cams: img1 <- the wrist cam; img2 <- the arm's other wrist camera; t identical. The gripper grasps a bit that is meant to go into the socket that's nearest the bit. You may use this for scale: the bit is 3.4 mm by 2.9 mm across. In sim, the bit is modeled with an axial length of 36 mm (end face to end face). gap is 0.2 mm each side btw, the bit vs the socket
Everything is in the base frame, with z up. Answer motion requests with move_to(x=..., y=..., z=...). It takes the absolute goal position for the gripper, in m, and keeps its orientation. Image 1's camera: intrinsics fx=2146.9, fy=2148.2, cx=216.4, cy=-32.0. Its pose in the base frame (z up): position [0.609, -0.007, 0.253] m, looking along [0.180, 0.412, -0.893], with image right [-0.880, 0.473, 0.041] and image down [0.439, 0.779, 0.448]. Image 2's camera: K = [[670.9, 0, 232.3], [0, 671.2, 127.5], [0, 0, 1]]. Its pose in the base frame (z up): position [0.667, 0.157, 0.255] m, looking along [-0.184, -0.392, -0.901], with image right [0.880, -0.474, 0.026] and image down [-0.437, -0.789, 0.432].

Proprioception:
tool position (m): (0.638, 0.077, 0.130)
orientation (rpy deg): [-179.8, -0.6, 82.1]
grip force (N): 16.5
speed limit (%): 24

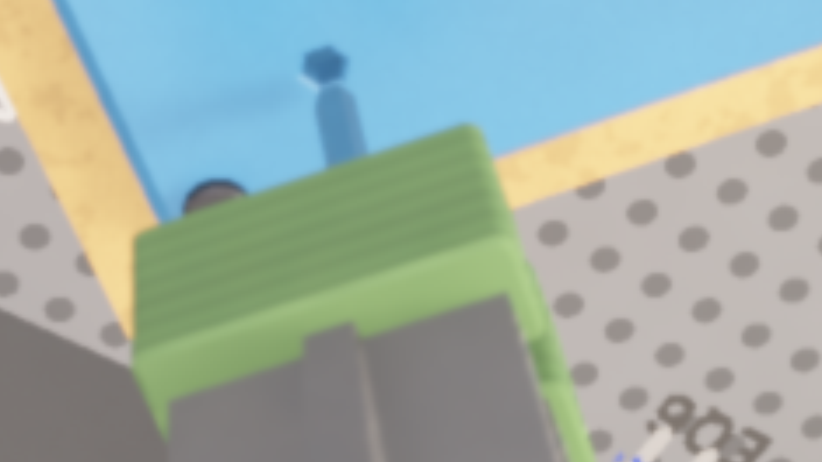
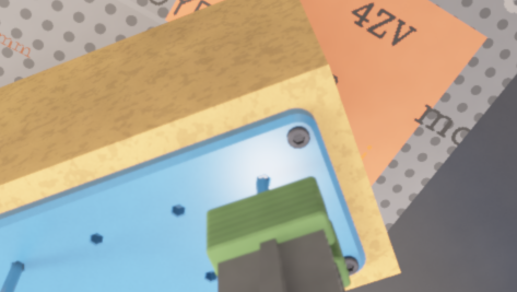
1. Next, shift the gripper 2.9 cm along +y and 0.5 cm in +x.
move_to(x=0.643, y=0.106, z=0.130)
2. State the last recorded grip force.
16.5 N
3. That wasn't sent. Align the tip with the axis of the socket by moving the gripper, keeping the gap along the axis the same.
move_to(x=0.638, y=0.076, z=0.130)
